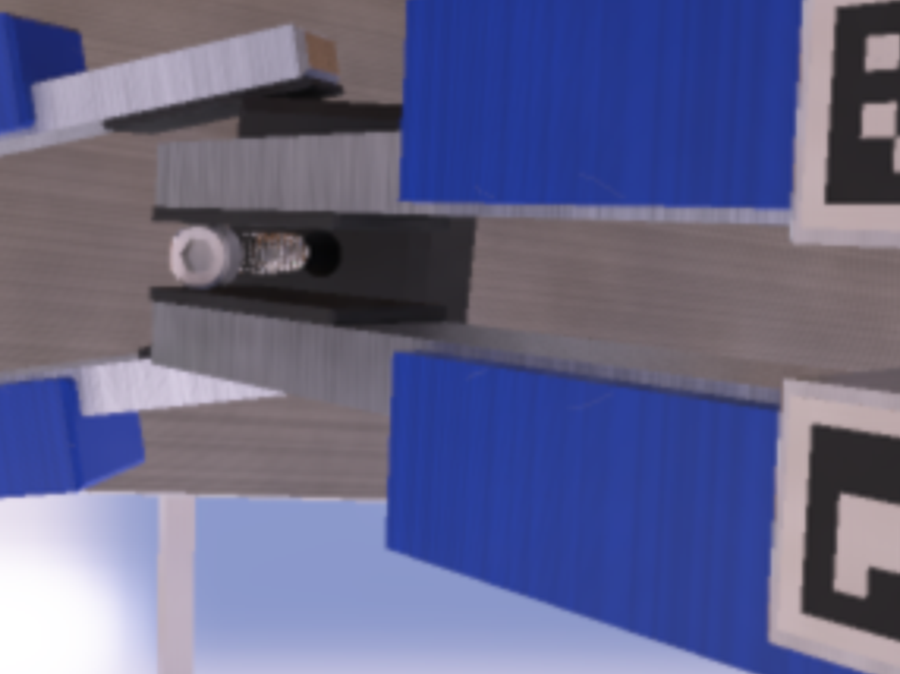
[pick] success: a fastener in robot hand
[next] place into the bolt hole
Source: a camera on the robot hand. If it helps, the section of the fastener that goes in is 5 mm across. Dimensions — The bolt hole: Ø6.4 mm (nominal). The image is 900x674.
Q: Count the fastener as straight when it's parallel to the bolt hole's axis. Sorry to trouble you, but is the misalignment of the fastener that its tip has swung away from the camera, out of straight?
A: Yes
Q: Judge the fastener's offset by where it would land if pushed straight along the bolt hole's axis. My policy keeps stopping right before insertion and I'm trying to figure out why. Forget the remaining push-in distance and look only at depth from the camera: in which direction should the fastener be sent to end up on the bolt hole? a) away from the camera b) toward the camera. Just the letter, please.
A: b
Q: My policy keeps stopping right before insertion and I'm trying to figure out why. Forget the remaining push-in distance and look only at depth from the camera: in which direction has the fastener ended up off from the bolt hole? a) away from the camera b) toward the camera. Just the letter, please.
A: a
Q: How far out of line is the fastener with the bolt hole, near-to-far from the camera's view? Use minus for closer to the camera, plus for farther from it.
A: +4.1 mm
